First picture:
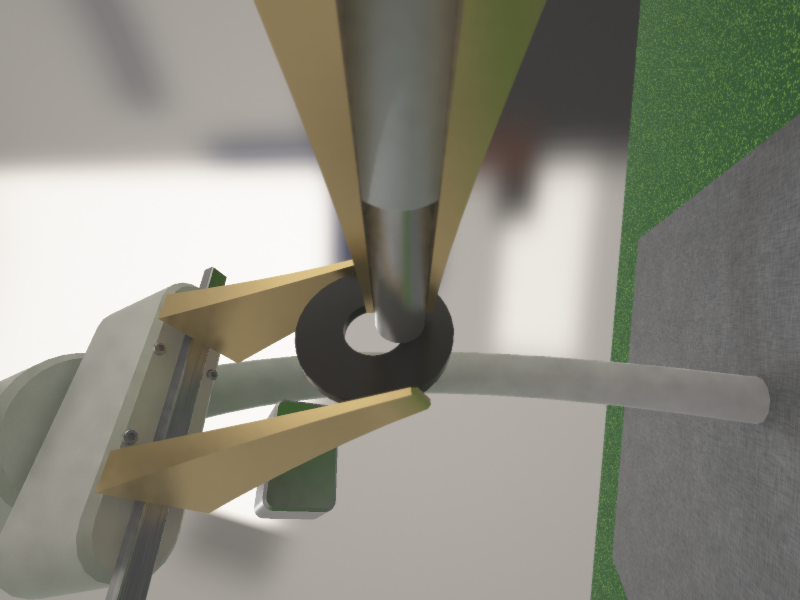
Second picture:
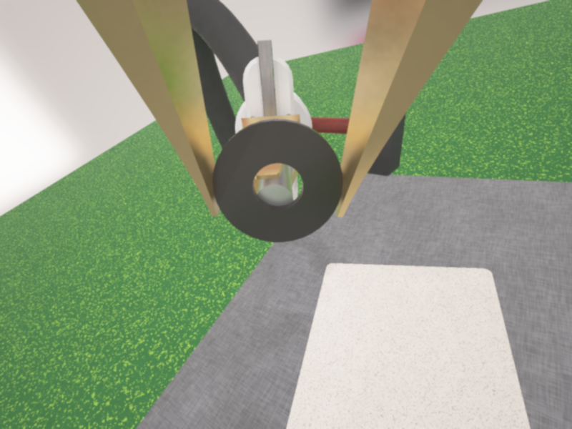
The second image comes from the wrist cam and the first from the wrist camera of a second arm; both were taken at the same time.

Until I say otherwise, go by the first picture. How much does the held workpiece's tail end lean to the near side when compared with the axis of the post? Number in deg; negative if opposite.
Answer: 0
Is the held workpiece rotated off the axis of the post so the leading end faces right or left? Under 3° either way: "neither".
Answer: neither
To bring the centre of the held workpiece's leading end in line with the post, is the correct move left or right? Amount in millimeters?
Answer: right, 8 mm
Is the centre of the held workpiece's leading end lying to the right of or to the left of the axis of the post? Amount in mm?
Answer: left, 8 mm
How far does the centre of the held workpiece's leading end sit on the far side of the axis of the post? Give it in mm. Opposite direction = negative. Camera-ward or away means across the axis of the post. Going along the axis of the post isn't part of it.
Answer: -2
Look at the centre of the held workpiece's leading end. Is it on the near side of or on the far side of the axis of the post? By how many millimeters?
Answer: near side, 2 mm
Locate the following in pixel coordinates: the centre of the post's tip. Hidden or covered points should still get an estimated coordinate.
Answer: (399, 322)
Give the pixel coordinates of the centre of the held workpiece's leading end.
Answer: (374, 328)
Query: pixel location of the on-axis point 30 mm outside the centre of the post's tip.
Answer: (399, 369)
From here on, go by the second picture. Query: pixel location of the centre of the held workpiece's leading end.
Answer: (278, 183)
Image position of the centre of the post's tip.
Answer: (274, 202)
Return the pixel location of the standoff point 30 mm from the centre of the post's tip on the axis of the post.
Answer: (273, 241)
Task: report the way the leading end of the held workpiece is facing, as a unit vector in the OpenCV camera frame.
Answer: [-0.02, -0.46, 0.89]
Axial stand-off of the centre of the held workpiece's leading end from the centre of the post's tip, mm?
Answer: 1 mm
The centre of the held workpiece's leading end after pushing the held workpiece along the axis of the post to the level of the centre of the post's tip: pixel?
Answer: (278, 183)
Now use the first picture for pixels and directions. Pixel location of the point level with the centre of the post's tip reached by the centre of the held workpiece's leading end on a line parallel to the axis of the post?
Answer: (374, 327)
